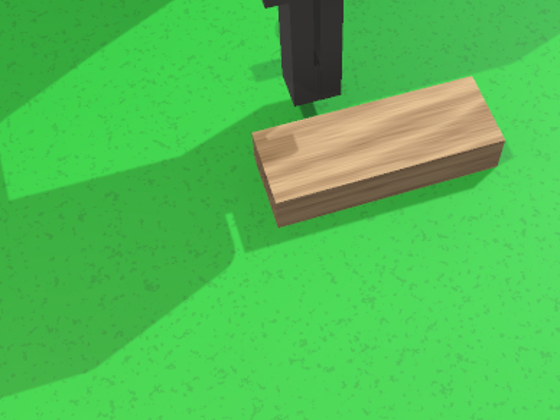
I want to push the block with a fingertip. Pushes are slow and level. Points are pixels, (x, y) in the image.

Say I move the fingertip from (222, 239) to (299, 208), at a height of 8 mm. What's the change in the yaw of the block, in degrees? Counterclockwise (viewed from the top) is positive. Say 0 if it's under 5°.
0
